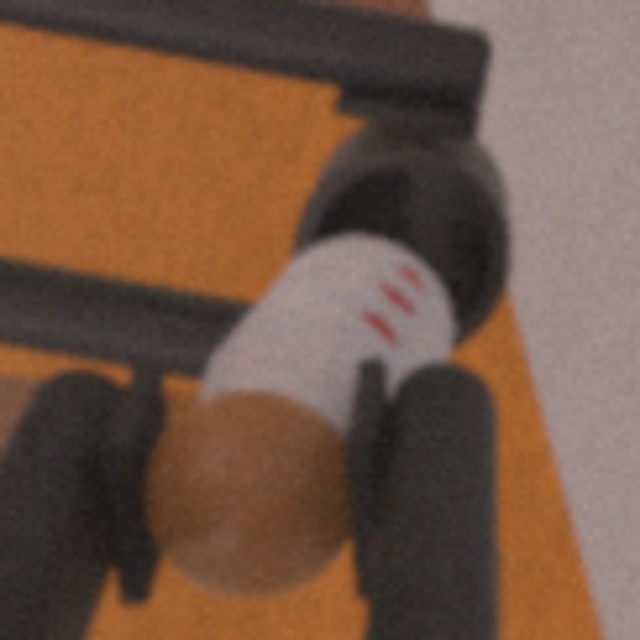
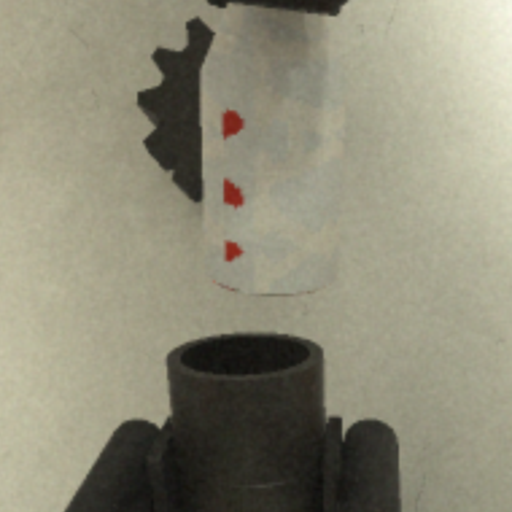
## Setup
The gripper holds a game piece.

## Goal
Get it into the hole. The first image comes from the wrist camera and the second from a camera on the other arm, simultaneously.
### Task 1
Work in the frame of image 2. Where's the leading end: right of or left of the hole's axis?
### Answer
Right

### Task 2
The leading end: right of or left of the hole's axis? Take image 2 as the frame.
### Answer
Right

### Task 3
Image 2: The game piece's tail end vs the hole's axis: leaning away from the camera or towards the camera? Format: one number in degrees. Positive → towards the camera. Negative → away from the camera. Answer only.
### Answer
7.2

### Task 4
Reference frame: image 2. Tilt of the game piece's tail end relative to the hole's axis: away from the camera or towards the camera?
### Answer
Towards

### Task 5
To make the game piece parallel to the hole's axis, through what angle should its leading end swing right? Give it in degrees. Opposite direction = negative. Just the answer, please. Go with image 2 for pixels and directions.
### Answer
3.1

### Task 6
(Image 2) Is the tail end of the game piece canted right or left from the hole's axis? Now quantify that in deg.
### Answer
Right, 3.1 deg

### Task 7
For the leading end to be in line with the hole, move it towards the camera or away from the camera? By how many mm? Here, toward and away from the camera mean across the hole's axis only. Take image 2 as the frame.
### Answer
Away, 3.1 mm

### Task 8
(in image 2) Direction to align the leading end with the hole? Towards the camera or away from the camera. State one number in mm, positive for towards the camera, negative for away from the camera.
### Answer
-3.1

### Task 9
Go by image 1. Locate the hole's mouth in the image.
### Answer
(402, 256)

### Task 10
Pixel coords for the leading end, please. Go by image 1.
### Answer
(361, 325)

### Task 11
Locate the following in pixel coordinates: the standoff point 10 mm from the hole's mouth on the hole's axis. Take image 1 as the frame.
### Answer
(397, 279)

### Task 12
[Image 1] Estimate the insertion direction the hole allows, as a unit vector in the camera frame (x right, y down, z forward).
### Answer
[-0.01, -0.30, 0.95]

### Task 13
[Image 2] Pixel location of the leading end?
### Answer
(271, 273)

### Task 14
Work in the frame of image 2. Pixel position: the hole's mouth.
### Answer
(245, 354)

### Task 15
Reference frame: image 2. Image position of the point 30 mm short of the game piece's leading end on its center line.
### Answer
(274, 31)

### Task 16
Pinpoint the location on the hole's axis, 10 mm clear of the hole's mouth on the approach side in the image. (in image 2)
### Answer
(241, 284)

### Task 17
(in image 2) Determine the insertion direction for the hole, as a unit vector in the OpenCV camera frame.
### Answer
[0.00, 0.92, 0.40]

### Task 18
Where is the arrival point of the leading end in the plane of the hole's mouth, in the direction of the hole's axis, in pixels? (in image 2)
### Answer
(276, 360)

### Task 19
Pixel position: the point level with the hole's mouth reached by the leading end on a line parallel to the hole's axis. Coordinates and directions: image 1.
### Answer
(369, 295)

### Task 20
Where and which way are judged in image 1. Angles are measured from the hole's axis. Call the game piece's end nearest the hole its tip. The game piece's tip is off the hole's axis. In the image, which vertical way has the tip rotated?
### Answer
Up

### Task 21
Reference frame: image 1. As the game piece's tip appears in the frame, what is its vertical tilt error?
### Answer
Tip tilted up

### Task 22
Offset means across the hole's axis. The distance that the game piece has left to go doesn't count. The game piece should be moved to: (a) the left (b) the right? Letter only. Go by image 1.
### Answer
b
